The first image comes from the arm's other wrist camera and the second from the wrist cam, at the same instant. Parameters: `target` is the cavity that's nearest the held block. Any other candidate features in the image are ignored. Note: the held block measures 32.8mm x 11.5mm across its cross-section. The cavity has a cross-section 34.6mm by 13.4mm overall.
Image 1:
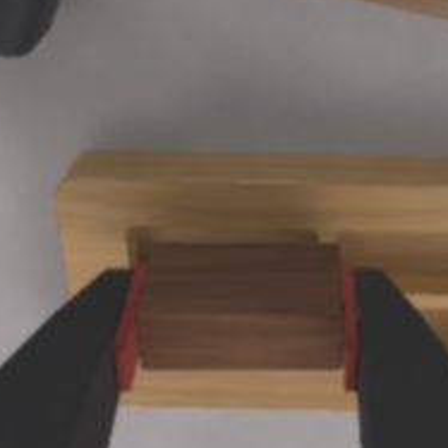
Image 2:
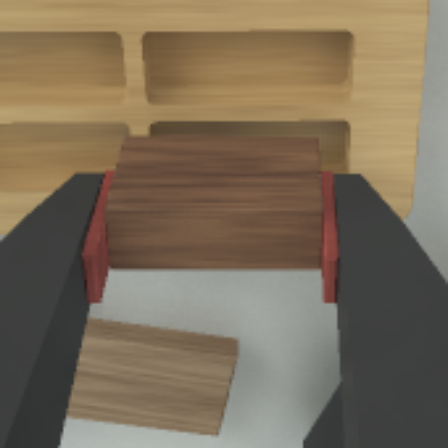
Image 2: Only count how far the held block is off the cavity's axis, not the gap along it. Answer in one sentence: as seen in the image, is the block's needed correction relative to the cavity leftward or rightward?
Its needed correction is rightward.
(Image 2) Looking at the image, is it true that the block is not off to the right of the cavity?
Yes
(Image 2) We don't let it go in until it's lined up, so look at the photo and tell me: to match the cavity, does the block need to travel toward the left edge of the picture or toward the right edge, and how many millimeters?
Toward the right edge, 4.8 mm
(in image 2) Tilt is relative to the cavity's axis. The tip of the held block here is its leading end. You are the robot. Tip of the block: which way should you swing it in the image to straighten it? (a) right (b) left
b
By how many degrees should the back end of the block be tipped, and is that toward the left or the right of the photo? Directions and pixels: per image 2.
2°, toward the right.
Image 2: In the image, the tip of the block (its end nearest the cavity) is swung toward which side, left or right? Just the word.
right
